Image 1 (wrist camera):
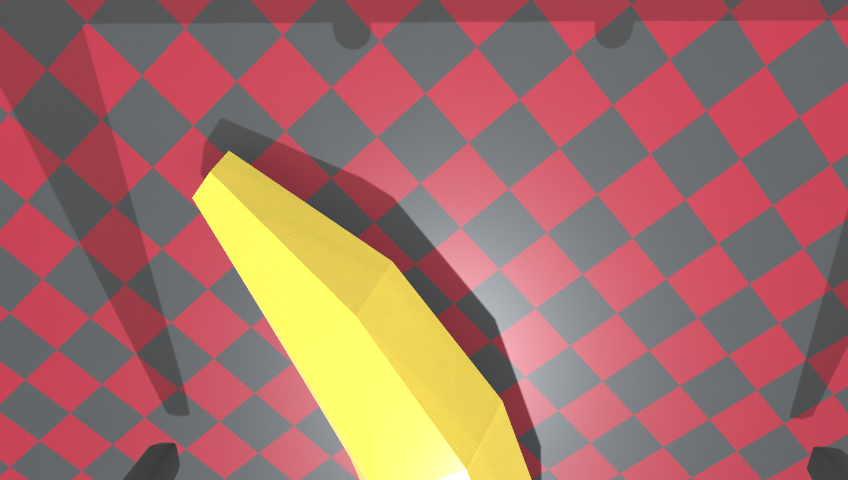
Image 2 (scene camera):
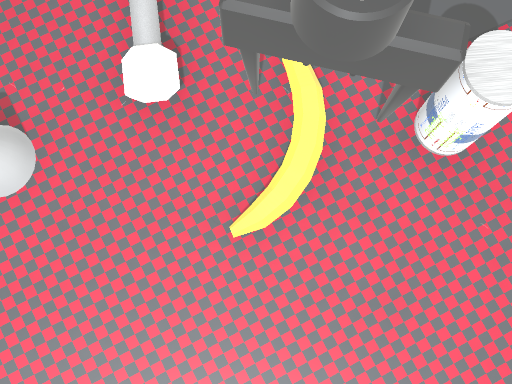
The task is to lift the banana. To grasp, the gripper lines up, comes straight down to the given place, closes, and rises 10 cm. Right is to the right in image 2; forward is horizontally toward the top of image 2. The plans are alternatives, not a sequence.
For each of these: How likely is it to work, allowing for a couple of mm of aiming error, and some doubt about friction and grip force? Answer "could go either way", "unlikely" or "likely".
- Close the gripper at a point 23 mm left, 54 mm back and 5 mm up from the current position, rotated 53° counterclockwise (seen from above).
could go either way
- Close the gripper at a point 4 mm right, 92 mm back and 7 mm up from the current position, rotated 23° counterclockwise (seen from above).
unlikely
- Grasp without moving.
likely
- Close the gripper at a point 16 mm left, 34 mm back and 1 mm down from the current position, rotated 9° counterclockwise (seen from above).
likely
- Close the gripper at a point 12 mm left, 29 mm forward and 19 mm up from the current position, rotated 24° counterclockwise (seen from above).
unlikely
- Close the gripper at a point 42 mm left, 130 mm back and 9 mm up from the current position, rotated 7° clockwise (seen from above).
unlikely
